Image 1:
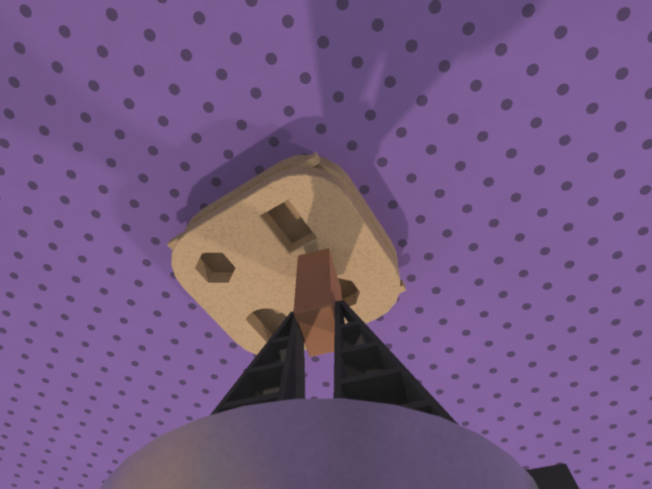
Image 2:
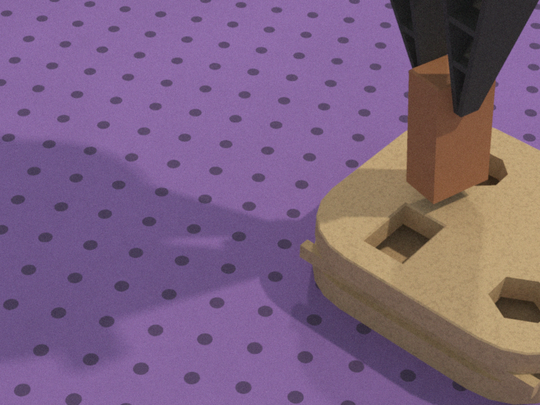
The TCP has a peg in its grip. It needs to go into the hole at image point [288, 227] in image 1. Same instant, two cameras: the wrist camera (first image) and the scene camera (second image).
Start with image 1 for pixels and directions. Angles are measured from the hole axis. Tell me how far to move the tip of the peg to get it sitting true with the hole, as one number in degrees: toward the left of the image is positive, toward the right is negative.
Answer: -3°
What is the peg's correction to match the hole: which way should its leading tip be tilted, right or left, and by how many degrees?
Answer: Right, 3 degrees
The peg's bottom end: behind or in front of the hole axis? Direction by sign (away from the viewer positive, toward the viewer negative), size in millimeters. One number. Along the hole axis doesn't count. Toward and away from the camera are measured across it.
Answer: 14.1
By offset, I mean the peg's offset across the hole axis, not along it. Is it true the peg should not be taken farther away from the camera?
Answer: Yes
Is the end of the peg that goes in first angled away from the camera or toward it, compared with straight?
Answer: away
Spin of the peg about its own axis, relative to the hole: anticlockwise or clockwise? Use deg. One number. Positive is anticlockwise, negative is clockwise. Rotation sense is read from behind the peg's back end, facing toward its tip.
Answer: -18
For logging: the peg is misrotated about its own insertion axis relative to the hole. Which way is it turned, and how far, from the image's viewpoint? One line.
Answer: clockwise 18 degrees
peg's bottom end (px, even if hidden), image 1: (319, 271)
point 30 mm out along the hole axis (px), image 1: (276, 274)
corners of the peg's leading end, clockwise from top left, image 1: (299, 255), (327, 248), (339, 286), (312, 292)
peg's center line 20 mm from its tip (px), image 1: (320, 301)
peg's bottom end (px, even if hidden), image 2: (446, 182)
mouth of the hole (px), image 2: (404, 232)
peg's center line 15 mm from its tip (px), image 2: (449, 137)
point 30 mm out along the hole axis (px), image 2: (417, 143)
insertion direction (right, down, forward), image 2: [-0.03, 0.74, 0.67]
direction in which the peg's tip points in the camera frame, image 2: [0.06, 0.78, 0.63]
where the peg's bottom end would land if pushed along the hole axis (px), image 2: (444, 193)
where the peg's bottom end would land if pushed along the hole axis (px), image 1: (320, 265)
